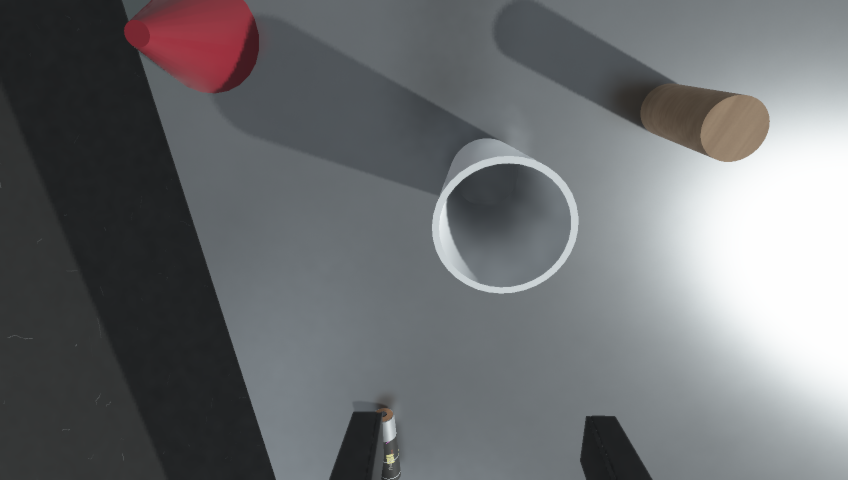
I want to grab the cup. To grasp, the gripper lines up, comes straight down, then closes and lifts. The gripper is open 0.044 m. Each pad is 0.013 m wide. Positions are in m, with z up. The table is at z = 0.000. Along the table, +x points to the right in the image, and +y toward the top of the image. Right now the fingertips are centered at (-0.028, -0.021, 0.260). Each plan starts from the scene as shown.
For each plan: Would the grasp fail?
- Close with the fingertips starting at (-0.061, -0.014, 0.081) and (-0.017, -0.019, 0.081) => No.
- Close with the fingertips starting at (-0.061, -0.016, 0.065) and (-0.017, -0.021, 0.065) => No.
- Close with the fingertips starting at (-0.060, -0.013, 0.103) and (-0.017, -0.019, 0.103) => No.
